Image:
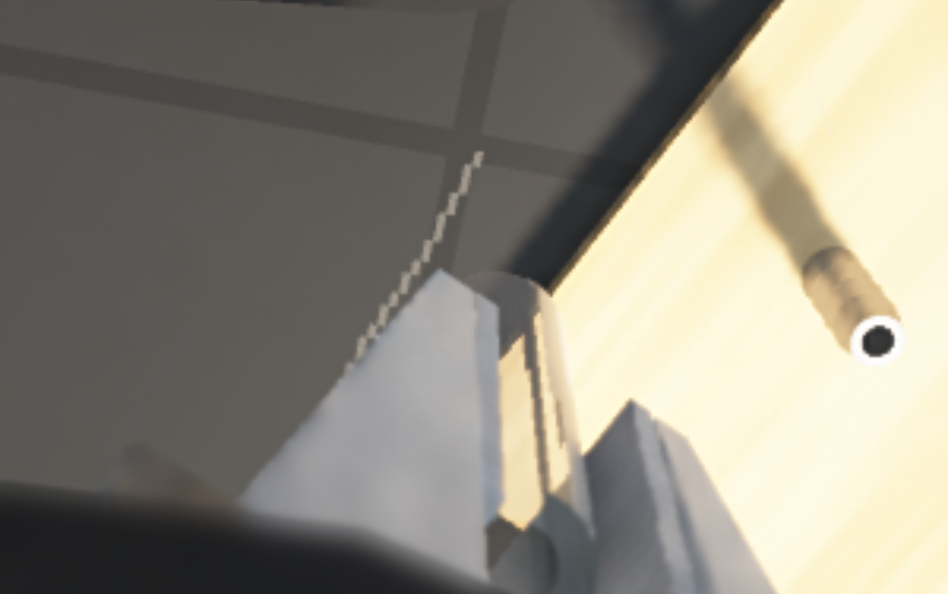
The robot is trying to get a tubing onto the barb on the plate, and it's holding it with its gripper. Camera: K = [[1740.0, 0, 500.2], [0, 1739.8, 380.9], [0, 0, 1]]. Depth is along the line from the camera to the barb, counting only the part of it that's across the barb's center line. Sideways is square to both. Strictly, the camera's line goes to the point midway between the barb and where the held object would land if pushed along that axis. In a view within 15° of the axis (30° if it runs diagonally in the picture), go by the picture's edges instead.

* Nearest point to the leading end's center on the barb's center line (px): (907, 383)
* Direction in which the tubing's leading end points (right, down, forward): [-0.01, -0.37, 0.93]
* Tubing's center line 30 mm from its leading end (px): (501, 507)

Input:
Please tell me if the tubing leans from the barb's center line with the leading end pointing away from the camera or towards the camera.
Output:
Away

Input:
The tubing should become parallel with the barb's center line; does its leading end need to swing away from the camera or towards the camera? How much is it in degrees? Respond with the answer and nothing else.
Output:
Towards, 3°
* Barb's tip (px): (878, 341)

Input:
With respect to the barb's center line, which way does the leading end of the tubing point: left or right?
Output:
Right

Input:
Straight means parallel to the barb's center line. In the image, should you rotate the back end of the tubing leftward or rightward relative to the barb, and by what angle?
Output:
Rightward, 2°

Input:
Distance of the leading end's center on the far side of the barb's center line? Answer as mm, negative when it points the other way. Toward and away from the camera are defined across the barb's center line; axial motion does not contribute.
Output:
-18

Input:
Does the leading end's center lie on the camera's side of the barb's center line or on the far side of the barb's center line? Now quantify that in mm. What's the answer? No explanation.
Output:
Camera's side, 18 mm
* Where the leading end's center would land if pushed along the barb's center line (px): (488, 296)
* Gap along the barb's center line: 9 mm
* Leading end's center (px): (495, 336)
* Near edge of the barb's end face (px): (868, 318)

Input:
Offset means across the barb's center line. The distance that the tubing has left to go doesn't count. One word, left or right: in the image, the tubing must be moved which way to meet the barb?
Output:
right

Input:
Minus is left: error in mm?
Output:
-27 mm
